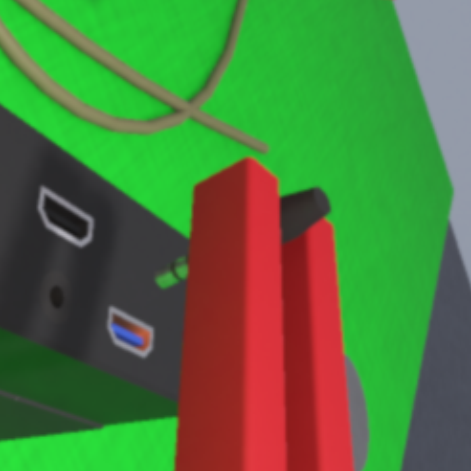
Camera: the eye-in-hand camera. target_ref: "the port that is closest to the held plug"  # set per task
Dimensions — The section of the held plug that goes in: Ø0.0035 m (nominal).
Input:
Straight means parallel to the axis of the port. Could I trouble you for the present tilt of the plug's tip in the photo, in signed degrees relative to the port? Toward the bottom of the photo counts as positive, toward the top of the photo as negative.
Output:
+12.2°
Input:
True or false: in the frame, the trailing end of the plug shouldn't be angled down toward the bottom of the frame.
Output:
False
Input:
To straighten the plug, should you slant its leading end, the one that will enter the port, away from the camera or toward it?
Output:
toward
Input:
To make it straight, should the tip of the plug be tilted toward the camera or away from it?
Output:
The tip should be tilted 7.2° toward the camera.
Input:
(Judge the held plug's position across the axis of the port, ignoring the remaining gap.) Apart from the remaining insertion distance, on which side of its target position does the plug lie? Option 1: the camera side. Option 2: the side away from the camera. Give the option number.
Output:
2
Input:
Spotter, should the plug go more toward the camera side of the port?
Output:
Yes
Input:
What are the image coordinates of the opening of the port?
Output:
(56, 296)
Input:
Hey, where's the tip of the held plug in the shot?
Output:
(159, 279)
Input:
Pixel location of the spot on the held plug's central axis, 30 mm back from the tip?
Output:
(295, 213)
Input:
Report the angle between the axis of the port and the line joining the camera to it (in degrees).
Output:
53.2°
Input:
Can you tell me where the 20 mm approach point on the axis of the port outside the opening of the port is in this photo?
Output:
(150, 278)
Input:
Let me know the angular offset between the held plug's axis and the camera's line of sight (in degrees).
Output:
53.5°
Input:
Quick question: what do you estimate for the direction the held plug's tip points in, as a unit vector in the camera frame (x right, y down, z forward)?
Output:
[-0.78, 0.46, 0.42]
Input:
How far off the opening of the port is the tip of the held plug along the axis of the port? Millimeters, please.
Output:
19 mm
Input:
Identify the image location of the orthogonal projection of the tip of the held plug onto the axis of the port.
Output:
(147, 279)
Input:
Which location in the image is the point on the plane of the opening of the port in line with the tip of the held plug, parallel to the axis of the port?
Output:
(69, 297)
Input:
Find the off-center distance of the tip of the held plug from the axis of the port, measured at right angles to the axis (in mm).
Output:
4 mm
